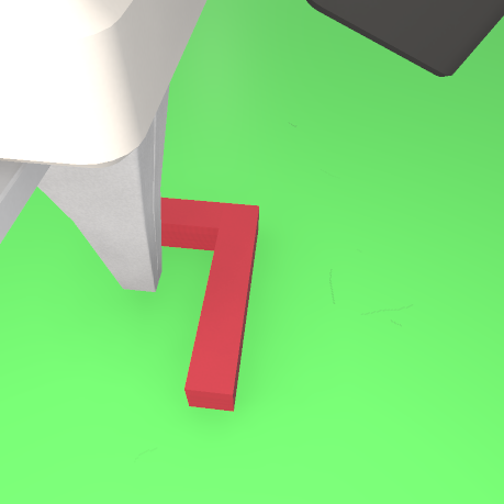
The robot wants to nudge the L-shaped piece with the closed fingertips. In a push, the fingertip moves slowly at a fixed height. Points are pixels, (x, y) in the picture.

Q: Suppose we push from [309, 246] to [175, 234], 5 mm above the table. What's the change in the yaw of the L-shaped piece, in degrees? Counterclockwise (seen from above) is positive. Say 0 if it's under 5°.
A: 36
